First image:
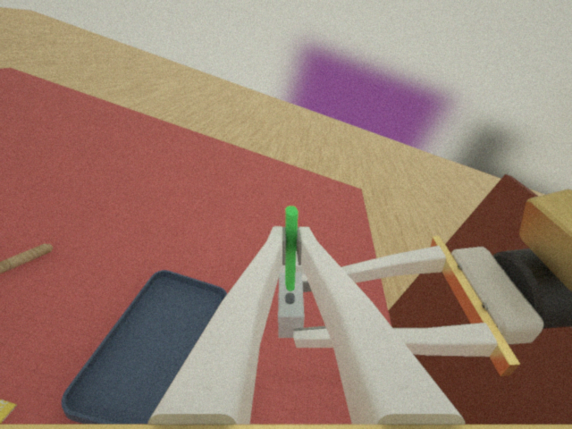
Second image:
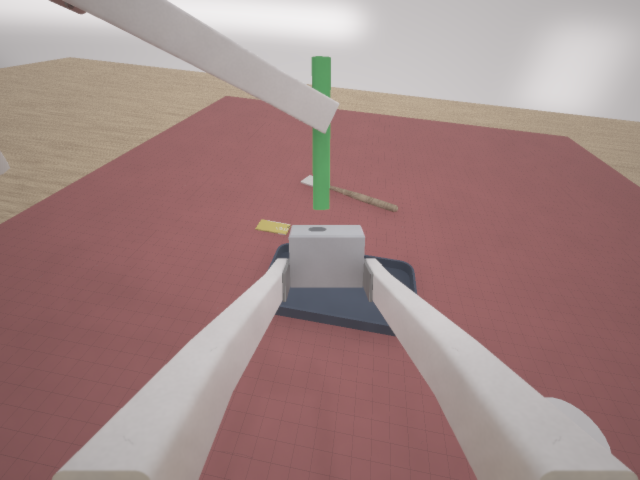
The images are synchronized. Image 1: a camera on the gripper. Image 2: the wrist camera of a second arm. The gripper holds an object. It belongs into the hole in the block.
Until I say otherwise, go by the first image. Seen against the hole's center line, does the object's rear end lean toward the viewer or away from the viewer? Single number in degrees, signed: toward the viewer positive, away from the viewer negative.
0
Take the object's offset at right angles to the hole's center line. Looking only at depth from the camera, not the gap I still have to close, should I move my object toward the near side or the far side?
Toward the near side.
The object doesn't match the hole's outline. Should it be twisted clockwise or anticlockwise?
clockwise
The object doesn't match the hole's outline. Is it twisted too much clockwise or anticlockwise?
anticlockwise
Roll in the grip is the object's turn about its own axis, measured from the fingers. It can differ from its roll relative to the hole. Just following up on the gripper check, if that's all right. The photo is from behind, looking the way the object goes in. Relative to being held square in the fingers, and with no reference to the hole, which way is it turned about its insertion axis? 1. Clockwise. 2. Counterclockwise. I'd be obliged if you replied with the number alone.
2
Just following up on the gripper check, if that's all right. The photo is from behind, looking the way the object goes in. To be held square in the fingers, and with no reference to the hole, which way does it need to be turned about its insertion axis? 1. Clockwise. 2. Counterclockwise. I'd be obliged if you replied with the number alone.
1
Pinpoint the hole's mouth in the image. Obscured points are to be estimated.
(289, 298)
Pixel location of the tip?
(290, 286)
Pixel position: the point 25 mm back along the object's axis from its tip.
(290, 262)
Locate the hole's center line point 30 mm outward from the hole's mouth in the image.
(290, 271)
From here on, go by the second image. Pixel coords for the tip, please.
(321, 208)
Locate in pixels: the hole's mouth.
(317, 229)
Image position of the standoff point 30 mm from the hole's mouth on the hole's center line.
(317, 172)
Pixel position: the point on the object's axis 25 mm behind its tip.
(321, 159)
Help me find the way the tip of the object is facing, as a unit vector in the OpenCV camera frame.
[0.00, 0.93, 0.36]
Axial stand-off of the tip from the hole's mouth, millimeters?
11.5 mm
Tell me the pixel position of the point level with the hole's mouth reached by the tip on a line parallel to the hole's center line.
(321, 229)
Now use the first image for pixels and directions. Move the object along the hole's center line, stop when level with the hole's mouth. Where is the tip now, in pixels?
(289, 295)
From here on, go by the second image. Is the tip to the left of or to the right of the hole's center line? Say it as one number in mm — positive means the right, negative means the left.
2.1
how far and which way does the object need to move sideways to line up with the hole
2.1 mm left
